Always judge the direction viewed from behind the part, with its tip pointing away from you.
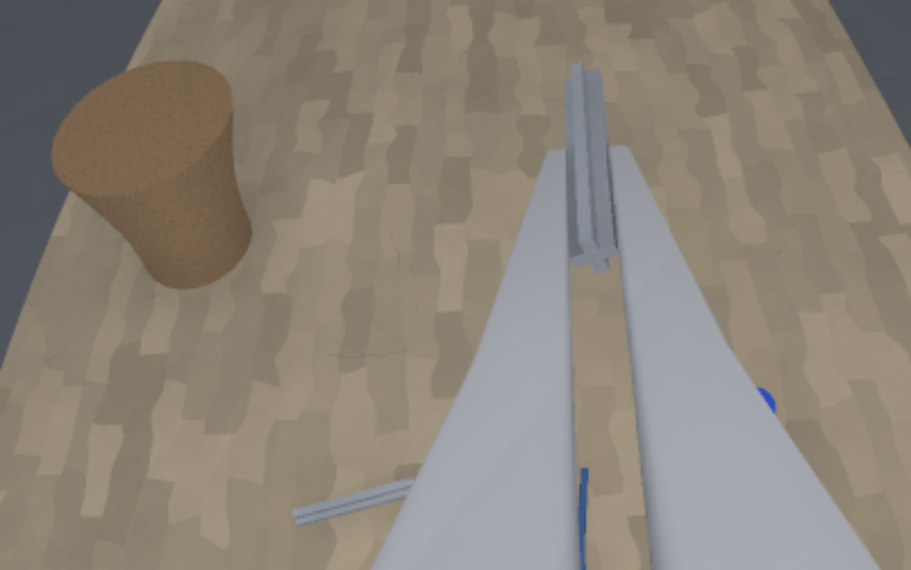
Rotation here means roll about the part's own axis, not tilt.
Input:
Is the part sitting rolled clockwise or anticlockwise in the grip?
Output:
Anticlockwise

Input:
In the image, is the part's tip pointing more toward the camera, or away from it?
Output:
Away

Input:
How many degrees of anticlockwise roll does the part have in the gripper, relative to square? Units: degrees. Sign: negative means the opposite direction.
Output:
18.9
